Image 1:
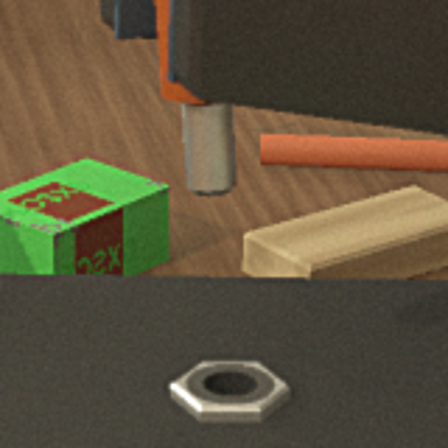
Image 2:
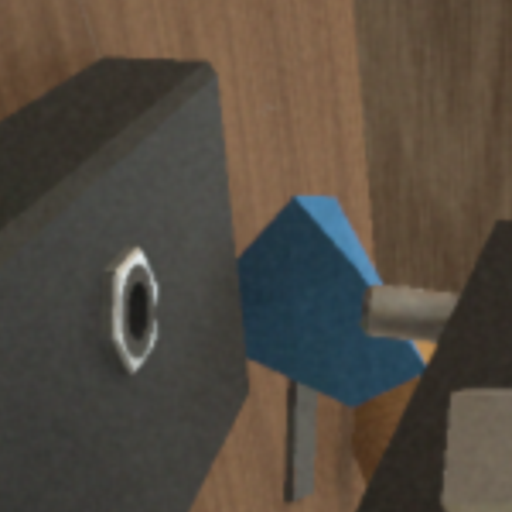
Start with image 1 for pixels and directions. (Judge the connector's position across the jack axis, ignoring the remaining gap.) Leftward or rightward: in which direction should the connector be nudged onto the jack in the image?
Rightward
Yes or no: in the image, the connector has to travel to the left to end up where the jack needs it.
No
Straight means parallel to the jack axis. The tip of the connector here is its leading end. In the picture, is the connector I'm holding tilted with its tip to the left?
No
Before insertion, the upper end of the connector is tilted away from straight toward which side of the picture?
Left
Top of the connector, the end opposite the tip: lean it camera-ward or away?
Camera-ward
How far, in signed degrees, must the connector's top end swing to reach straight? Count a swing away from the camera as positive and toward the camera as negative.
-8°
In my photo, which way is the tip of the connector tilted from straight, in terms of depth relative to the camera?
Toward the camera
